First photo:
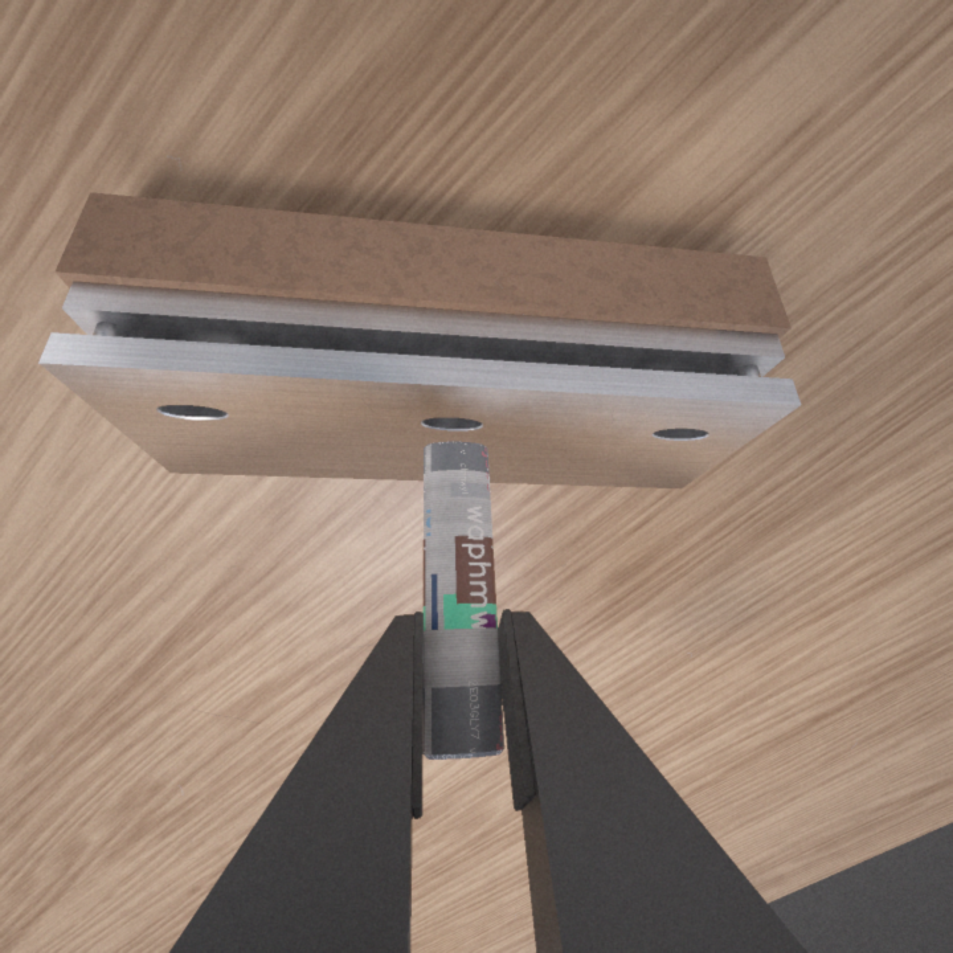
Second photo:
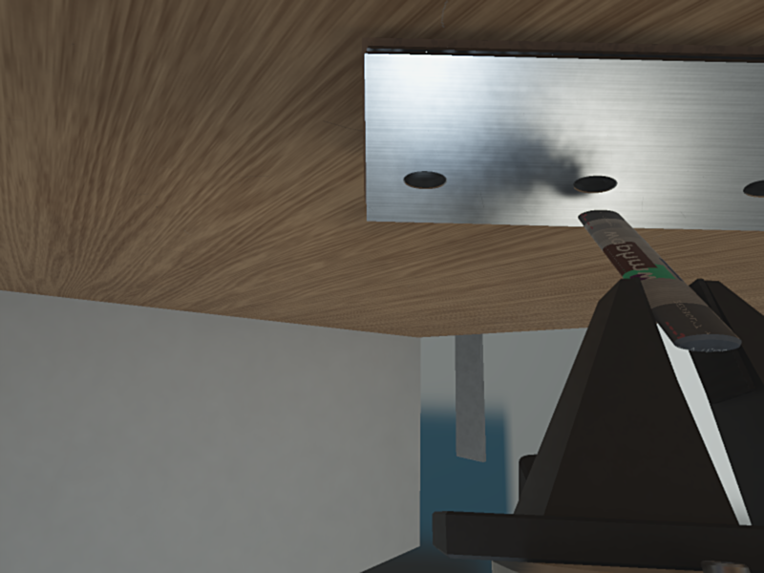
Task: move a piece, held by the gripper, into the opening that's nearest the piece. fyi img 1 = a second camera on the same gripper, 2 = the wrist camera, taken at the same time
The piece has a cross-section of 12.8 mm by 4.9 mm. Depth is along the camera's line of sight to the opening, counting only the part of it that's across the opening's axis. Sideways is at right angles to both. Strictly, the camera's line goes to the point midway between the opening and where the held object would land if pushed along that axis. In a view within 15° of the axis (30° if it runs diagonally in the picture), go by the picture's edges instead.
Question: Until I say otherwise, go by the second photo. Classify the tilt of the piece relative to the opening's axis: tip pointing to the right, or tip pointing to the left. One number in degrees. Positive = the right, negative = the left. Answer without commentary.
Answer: +1
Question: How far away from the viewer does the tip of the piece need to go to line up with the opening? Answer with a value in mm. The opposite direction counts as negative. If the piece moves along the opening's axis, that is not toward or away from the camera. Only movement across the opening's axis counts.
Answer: -4
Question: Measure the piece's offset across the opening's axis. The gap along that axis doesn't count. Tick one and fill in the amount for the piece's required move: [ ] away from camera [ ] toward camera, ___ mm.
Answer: Toward camera, 4 mm
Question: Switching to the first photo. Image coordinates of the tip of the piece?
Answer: [455, 445]
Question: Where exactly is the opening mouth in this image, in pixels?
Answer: [452, 424]
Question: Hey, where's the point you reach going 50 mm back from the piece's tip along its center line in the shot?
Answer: [463, 728]
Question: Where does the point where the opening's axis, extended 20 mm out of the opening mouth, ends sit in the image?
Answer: [451, 510]
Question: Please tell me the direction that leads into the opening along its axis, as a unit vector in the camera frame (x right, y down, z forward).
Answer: [-0.02, -0.92, 0.39]
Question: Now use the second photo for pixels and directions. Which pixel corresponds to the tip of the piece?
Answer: [598, 215]
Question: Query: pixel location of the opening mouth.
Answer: [595, 184]
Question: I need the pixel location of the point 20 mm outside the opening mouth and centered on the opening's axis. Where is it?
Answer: [626, 214]
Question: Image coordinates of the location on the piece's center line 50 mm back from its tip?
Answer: [697, 331]
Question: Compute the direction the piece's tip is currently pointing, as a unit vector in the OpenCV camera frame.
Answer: [0.04, -0.64, 0.77]
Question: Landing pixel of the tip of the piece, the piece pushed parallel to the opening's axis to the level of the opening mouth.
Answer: [586, 203]
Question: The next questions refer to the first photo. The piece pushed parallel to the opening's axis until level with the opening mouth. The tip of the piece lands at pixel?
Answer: [455, 409]
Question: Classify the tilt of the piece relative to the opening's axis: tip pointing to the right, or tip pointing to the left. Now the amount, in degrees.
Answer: Left, 1 degree
